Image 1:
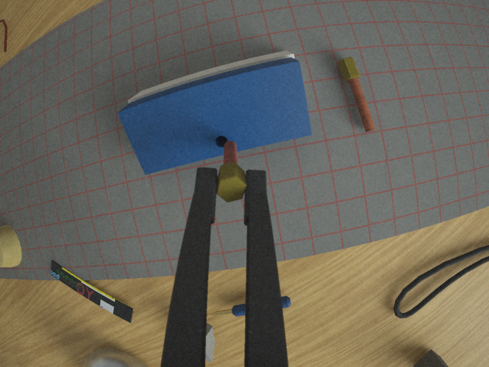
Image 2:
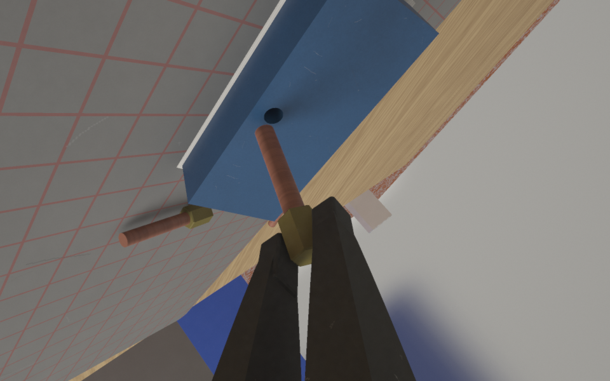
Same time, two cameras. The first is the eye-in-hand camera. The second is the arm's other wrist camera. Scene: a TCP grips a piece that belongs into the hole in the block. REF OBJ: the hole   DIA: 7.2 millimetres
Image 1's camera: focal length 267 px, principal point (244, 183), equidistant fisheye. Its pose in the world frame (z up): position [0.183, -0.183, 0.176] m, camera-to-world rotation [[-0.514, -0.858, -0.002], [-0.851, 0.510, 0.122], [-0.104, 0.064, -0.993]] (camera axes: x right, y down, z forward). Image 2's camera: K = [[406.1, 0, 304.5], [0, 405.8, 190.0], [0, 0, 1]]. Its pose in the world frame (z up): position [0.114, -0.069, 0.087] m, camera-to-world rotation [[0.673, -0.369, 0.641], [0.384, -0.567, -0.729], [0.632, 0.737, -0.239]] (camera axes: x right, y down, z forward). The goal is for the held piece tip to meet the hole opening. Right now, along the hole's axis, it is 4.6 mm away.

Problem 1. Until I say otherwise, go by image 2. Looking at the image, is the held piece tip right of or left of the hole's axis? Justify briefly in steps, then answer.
Tip at (264, 131), hole at (273, 116)
Gap along the axis ≈ 4.6 mm
Pushed straight in, it lands at (261, 123)
Its miss has a component of 14.1 px left
Scale that way ≈ 2.77 px/mm
Offset = 14.1 / 2.77 = 5.1 mm
Answer: left
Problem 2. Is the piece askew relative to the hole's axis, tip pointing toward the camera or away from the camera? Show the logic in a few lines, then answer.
If it were straight, the piece would be seen about 42° from end-on
It's seen about 48° from end-on
Its tail end leans 48 - 42 = 6° away from the camera, so its tip points toward the camera
Answer: toward
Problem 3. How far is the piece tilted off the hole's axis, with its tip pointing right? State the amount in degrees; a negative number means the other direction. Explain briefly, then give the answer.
Tip at (264, 131)
30 mm back along its center line: (289, 198)
If it were straight, that would be at (287, 193)
The difference has a component of 0.6 px right
At about 3.2 px/mm, that's 0.6 / 3.2 = 0.2 mm
Its tail end leans asin(0.2 / 30) = 0° that way
Answer: 0
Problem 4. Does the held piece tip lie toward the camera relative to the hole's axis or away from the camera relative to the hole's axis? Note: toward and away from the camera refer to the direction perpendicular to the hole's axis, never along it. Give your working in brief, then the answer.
Image 2: tip at (264, 131), hole at (273, 116)
Image 1: tip at (230, 146), hole at (221, 141)
Let g be the gap along the axis, d the offset away from image 2's camera, and s the offset to the right in image 2
s ≈ -5.1 mm
In image 2 it looks 3.9 mm out along the axis: 0.65 g + 0.76 d + 0.02 s = 3.9
In image 1 it looks 2.0 mm out along the axis: 0.4 g - 0.88 d - 0.26 s = 2.0
Solving: g = 4.6 mm, d = 1.3 mm
Answer: away
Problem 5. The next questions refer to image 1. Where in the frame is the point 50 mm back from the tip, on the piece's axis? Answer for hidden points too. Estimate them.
(231, 188)
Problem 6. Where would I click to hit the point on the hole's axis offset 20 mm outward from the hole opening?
(219, 157)
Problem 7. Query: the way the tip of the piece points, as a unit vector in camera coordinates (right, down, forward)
[-0.06, -0.46, 0.89]
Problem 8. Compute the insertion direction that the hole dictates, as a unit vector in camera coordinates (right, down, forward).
[-0.02, -0.54, 0.84]
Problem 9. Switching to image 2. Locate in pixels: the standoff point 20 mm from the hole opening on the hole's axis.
(288, 153)
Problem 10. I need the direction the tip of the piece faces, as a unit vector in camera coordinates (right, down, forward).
[-0.32, -0.78, 0.54]
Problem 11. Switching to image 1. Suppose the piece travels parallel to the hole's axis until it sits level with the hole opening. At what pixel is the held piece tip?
(230, 143)
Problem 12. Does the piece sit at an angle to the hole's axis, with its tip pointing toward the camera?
no
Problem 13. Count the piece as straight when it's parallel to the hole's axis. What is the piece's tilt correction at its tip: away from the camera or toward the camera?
The tip needs 5° toward the camera.
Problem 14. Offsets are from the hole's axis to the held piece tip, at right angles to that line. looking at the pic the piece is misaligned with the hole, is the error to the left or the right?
to the right
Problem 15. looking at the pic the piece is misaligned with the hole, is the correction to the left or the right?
to the left
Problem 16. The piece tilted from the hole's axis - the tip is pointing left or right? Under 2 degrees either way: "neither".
neither
